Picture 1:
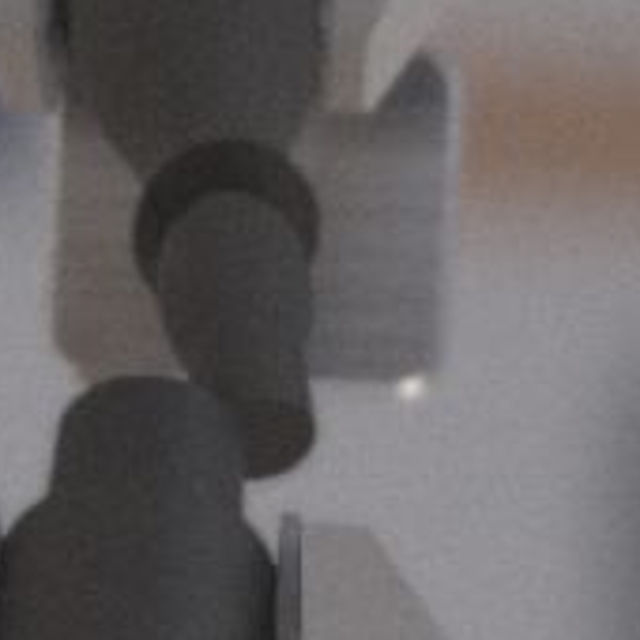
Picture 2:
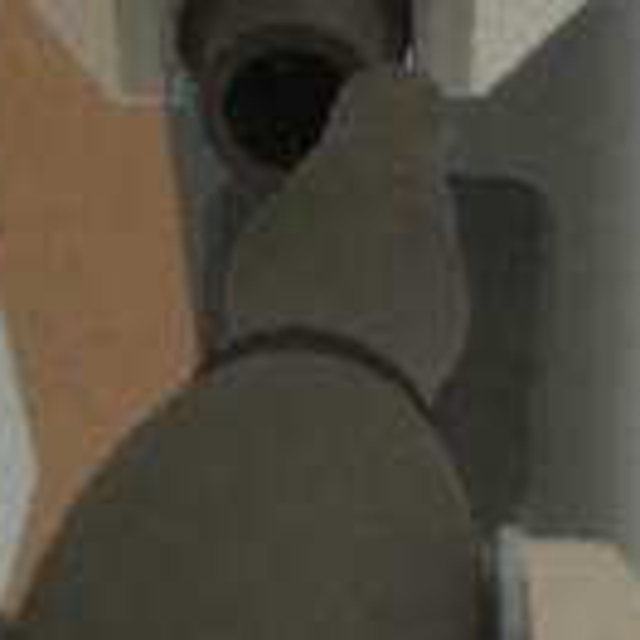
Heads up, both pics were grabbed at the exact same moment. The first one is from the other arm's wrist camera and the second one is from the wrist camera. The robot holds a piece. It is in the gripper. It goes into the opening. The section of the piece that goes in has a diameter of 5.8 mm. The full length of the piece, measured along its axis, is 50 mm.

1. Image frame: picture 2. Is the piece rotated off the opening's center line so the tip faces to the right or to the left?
right
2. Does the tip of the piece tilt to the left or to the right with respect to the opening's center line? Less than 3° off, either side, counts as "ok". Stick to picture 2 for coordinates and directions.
right
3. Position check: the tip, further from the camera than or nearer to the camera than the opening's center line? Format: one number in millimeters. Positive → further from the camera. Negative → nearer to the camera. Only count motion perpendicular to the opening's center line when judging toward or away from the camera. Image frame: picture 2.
-0.1
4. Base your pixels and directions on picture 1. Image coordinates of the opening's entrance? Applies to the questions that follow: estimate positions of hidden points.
(150, 445)
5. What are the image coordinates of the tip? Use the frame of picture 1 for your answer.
(258, 441)
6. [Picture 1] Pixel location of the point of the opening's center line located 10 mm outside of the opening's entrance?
(164, 307)
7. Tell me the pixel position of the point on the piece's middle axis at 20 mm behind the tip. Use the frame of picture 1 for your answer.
(219, 190)
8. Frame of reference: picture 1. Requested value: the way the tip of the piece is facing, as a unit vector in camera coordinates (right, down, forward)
[0.08, 0.76, -0.64]
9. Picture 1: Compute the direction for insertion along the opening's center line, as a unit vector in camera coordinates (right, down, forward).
[-0.05, 0.77, -0.64]
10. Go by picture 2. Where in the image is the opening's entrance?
(290, 111)
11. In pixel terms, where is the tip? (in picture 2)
(394, 117)
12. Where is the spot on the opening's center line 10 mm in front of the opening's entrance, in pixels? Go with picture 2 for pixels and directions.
(281, 224)
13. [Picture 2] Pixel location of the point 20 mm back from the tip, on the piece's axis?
(330, 365)
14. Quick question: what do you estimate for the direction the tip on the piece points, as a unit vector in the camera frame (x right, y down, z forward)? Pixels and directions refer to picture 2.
[0.16, -0.71, 0.69]
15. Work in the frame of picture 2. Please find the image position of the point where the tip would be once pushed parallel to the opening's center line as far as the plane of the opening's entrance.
(394, 111)
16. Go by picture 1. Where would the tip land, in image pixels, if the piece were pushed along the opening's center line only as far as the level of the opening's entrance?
(257, 449)
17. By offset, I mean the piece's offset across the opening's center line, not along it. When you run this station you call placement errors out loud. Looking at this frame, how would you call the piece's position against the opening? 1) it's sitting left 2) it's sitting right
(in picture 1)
2
